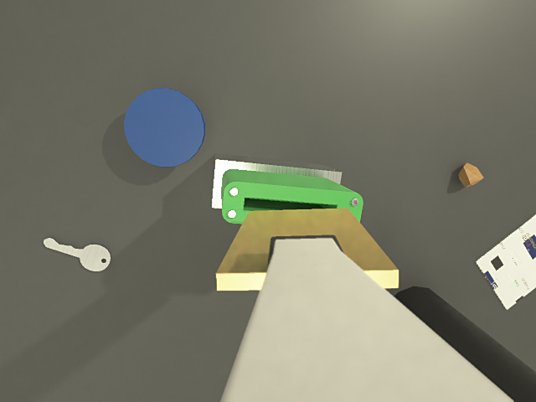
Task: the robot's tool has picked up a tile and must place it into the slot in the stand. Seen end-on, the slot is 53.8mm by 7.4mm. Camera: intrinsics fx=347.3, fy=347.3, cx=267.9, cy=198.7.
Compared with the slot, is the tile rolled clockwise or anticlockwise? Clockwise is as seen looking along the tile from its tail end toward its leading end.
anticlockwise
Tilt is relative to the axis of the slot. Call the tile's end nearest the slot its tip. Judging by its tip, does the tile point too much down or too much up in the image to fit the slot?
down
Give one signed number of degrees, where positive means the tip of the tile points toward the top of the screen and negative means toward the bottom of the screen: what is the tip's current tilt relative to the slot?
-2
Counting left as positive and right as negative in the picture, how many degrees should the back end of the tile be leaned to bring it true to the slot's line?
-12°
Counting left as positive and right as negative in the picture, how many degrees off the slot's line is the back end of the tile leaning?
12°
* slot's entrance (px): [291, 207]
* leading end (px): [298, 214]
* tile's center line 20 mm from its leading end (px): [299, 223]
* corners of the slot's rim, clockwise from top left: [244, 197], [337, 205], [335, 217], [243, 210]
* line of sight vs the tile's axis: 13°
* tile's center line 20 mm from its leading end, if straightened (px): [307, 225]
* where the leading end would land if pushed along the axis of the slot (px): [292, 208]
